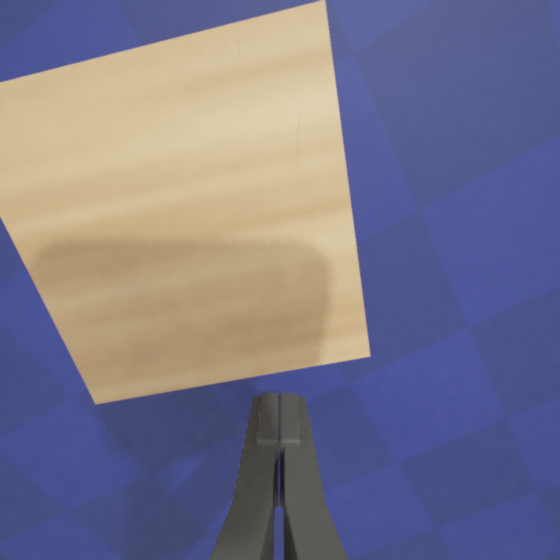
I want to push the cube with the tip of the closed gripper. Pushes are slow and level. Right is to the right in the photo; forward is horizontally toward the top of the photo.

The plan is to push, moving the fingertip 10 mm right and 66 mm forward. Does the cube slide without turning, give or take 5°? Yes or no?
No
